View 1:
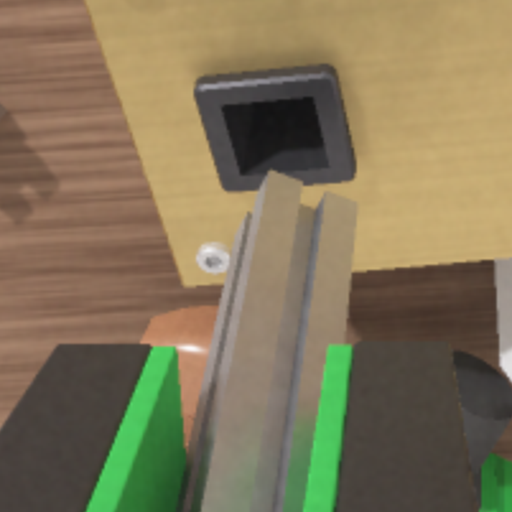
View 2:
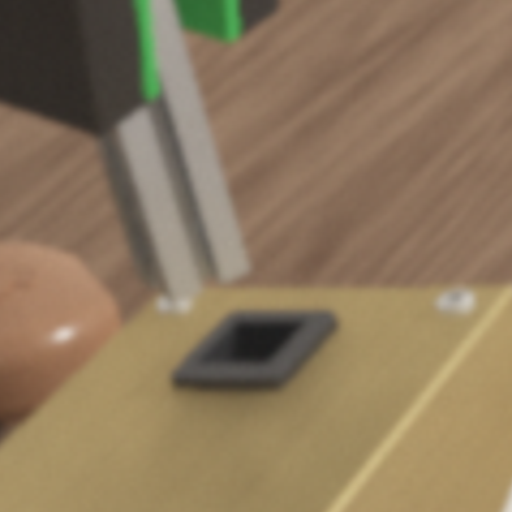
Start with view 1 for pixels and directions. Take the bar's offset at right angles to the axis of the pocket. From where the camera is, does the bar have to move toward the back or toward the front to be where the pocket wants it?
front
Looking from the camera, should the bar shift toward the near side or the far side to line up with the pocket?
Near side
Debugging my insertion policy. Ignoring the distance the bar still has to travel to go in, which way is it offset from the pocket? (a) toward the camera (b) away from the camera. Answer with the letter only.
b
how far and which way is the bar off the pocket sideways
3.5 mm right
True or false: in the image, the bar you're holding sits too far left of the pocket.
False
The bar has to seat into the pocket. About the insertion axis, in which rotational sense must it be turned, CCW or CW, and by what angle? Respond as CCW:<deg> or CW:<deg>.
CCW:33
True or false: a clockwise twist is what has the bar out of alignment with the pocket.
True
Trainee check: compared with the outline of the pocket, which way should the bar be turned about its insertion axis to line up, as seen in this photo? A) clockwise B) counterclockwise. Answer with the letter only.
B
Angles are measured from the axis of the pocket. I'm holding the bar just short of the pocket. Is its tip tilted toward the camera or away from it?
Away from the camera.
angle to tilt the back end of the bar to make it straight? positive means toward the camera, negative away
-2°
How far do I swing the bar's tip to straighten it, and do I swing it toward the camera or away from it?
2°, toward the camera
